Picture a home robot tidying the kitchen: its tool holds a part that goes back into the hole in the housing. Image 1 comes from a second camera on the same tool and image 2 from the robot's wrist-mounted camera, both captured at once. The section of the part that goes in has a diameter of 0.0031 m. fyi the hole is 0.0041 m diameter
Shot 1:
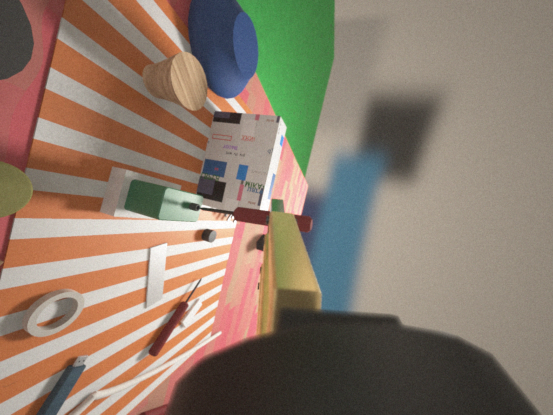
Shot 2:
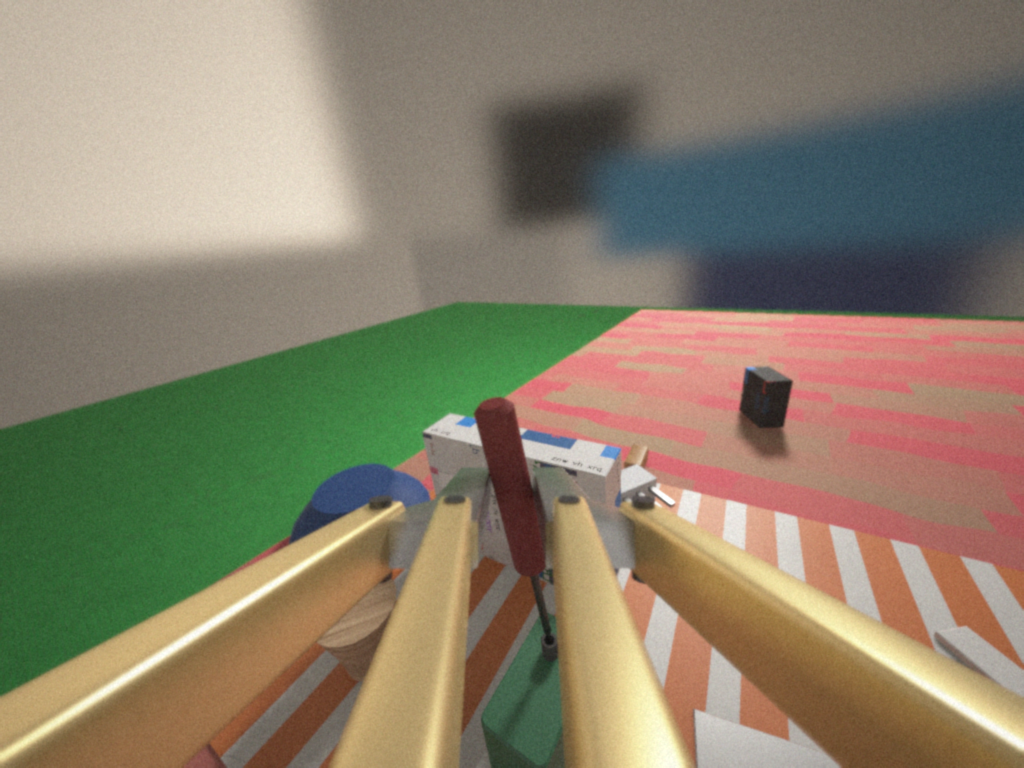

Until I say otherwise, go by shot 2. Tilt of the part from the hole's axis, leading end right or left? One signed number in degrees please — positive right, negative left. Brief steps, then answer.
Leading end at (549, 638)
50 mm back along its center line: (525, 539)
If it were straight, that would be at (540, 538)
The difference has a component of 15.3 px left
At about 3.0 px/mm, that's 15.3 / 3.0 = 5.1 mm
Its back end leans asin(5.1 / 50) = 6° that way, so its leading end points right
So: 6

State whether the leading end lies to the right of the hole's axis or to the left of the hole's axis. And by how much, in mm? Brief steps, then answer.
Leading end at (549, 638), hole at (549, 640)
Gap along the axis ≈ 1.2 mm
Pushed straight in, it lands at (549, 640)
Its miss has a component of 0.0 px right
Scale that way ≈ 2.6 px/mm
Offset = 0.0 / 2.6 = 0.0 mm
So: 0.0 mm
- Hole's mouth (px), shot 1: (198, 207)
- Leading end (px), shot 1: (198, 208)
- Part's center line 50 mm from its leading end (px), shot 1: (248, 215)
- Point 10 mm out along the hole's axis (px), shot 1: (207, 210)
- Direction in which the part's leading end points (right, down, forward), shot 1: [-0.93, -0.12, 0.34]
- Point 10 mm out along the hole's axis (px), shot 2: (547, 622)
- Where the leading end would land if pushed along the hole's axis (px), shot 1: (197, 207)
